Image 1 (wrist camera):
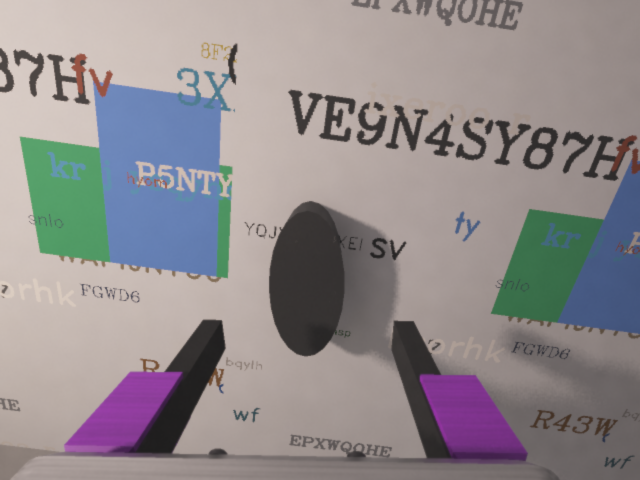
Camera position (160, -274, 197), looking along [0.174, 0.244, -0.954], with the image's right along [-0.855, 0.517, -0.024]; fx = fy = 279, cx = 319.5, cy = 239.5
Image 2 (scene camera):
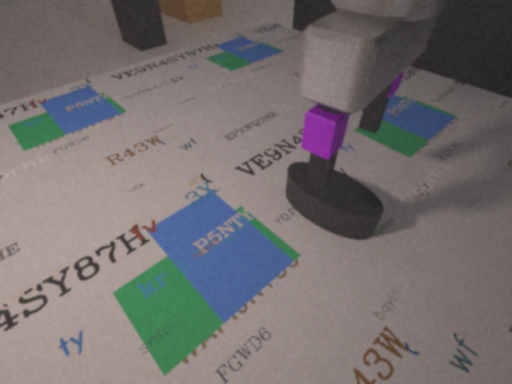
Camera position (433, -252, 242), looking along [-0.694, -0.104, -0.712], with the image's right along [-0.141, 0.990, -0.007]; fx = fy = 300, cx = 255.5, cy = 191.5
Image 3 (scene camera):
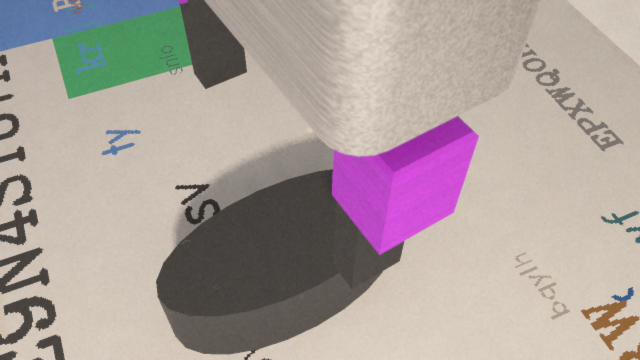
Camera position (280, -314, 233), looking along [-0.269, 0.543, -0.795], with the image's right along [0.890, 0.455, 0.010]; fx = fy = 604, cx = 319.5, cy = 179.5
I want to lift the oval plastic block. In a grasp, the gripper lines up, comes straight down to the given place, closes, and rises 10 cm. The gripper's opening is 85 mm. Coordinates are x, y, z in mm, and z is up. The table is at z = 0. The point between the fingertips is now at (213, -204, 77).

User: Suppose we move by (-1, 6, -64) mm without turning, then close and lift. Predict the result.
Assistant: It's held firmly, and lifts cleanly.

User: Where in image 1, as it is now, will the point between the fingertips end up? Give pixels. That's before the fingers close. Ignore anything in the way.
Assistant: (319, 284)

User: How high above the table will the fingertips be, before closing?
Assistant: 13 mm

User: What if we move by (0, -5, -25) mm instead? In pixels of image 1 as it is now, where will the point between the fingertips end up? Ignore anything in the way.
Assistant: (306, 302)

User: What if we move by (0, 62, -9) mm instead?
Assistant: (364, 402)
